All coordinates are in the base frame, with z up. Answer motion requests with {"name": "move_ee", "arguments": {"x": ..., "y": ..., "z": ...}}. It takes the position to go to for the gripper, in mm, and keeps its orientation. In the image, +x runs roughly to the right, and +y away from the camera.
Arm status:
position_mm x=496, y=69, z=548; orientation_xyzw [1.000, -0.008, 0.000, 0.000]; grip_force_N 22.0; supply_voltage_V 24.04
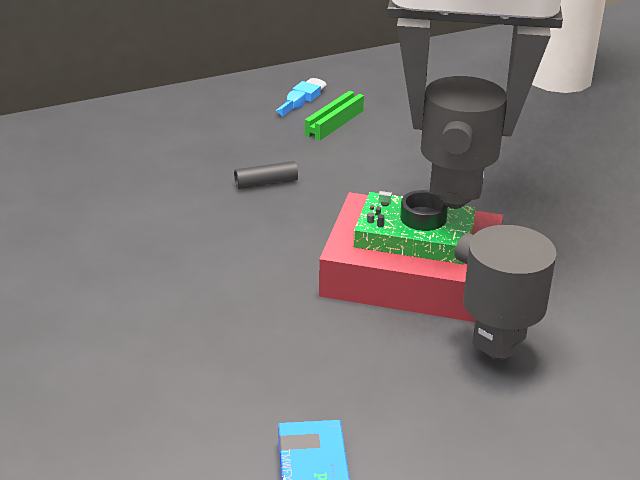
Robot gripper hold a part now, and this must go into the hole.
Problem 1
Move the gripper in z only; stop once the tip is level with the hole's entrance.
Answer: {"name": "move_ee", "arguments": {"x": 496, "y": 69, "z": 548}}
